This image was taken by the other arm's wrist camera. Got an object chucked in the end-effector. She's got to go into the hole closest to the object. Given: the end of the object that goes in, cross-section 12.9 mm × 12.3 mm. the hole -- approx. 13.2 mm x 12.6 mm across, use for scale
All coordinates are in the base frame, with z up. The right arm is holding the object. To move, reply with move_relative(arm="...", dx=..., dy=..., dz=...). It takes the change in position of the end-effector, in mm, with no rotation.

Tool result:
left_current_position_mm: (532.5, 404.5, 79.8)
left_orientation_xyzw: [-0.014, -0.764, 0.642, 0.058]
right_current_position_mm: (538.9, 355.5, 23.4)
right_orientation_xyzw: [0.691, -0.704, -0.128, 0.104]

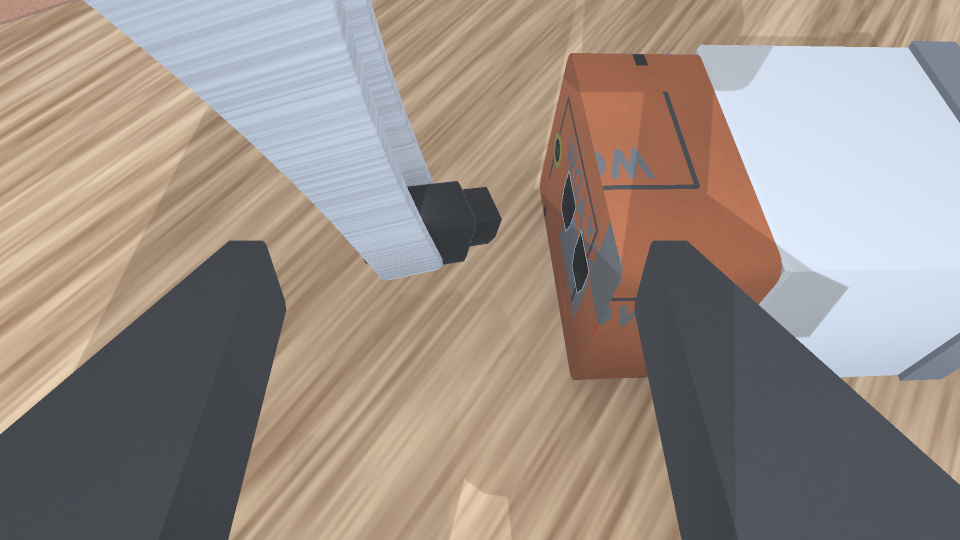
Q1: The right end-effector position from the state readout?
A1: (538.9, 355.5, 23.4)

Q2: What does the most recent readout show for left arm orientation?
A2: [-0.014, -0.764, 0.642, 0.058]

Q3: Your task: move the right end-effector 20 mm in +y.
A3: move_relative(arm="right", dx=0.0, dy=20.0, dz=0.0)
